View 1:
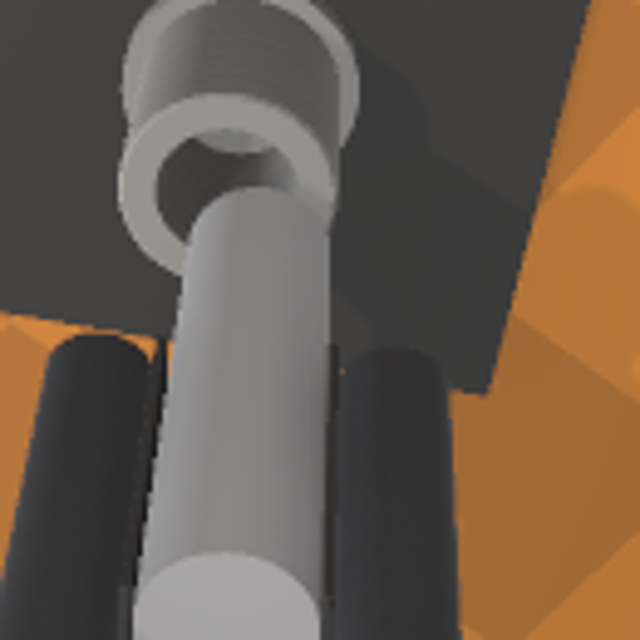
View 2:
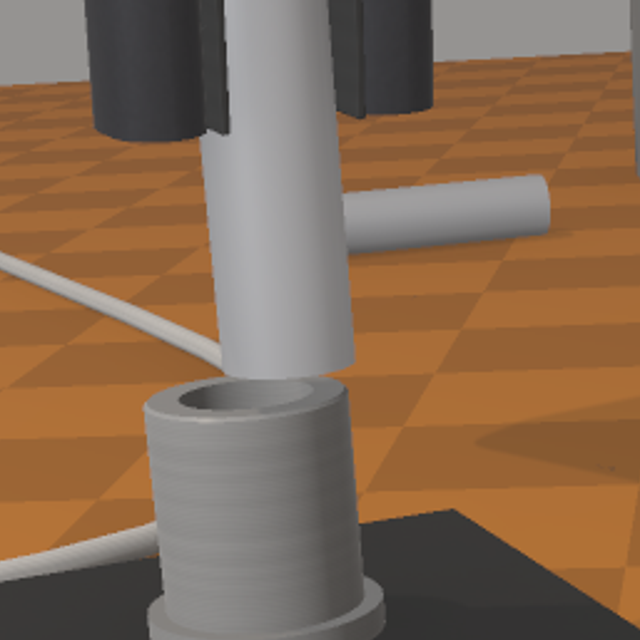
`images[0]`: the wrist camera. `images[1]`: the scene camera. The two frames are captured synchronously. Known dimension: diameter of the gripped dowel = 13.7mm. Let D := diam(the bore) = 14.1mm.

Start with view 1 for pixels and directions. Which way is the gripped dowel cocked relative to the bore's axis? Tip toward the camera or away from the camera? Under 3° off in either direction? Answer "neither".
neither
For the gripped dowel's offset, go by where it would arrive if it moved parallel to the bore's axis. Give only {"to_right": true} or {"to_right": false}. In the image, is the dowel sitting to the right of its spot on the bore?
{"to_right": true}
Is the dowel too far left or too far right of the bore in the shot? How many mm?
Right, 3.6 mm
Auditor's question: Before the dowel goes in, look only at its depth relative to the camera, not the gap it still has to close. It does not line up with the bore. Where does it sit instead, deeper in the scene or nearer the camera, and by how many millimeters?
Deeper in the scene, 3.9 mm
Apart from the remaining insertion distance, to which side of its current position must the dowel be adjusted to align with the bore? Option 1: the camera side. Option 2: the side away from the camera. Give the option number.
1
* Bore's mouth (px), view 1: (227, 194)
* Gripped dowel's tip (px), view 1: (259, 250)
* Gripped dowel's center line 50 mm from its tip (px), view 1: (229, 591)
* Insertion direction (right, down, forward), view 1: [0.05, -0.40, 0.92]
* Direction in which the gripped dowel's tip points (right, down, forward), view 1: [0.05, -0.40, 0.92]
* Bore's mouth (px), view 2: (245, 394)
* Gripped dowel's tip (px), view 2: (289, 364)
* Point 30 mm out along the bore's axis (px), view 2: (217, 100)
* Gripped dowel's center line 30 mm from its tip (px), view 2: (262, 65)
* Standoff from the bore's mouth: 3.2 mm
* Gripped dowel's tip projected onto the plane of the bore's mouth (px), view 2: (291, 395)
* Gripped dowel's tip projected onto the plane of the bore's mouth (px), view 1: (261, 233)
